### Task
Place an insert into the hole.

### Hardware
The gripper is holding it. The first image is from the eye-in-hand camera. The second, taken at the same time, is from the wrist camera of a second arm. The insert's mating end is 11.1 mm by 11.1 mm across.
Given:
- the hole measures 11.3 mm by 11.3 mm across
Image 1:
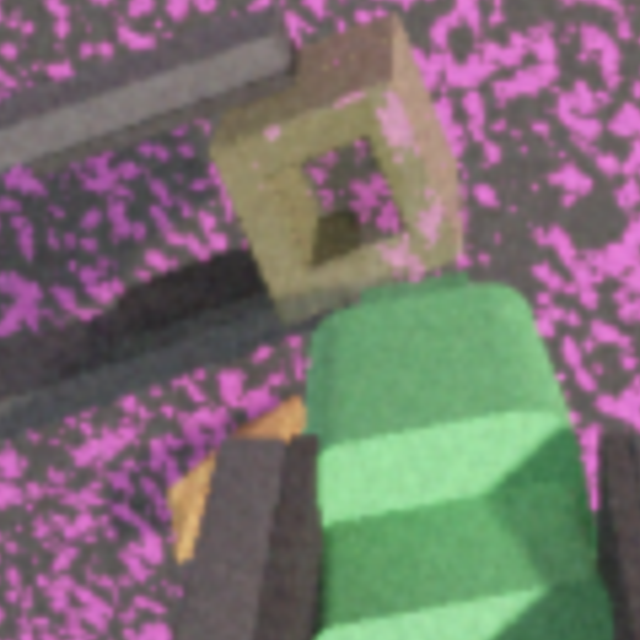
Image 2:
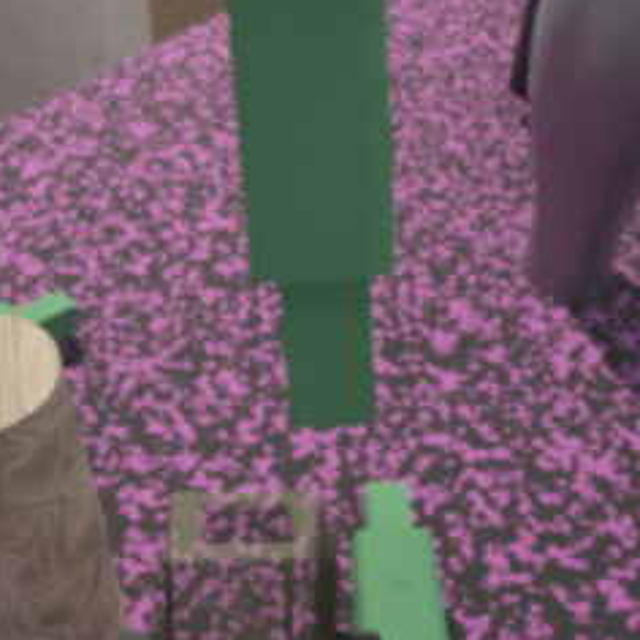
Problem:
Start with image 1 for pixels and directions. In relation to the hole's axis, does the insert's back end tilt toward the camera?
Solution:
Yes
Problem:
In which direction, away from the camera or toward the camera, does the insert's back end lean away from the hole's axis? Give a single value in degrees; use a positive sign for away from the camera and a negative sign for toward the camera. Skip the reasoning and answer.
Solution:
-6.2
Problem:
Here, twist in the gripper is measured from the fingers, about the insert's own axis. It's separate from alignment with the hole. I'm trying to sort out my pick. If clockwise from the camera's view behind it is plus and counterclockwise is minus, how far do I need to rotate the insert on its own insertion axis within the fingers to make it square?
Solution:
9.1°
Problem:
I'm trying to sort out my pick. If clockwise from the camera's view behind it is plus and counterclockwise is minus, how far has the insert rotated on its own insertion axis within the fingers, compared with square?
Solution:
-9.1°
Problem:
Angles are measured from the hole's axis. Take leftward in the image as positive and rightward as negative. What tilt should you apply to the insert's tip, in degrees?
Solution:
-1.7°
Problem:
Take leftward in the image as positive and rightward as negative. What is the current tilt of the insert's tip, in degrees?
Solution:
1.7°
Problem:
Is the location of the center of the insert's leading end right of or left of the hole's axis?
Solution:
Right
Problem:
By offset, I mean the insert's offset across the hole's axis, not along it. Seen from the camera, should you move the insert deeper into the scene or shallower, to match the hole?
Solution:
Shallower
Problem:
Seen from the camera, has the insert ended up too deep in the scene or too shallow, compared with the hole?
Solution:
Too deep
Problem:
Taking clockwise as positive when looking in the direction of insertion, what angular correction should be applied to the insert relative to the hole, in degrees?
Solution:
-12.0°
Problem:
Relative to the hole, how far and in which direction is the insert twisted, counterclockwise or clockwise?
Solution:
It's twisted 12.0° clockwise.
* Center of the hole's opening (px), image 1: (336, 206)
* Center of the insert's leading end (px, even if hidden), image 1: (422, 331)
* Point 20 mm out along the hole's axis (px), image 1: (327, 270)
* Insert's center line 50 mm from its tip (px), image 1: (448, 519)
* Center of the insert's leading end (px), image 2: (335, 416)
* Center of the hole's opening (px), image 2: (247, 521)
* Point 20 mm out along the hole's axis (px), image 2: (248, 376)
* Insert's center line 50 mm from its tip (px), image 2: (310, 11)
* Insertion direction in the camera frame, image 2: [0.00, 0.94, 0.33]
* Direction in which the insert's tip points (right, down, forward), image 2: [0.08, 0.96, 0.26]
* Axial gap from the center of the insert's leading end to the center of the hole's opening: 12.7 mm
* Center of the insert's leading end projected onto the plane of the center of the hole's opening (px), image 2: (332, 504)
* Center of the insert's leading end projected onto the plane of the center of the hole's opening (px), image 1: (422, 287)
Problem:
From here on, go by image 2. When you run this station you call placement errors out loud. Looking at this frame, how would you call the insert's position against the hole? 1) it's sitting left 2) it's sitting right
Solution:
2
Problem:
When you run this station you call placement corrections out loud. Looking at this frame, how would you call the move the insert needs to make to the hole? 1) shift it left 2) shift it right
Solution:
1
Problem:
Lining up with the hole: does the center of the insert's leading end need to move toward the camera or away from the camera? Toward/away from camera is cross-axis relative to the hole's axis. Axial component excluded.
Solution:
Toward
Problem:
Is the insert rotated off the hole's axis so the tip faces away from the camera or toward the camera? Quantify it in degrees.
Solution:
Toward, 3.6°
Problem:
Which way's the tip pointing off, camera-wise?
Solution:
Toward the camera.
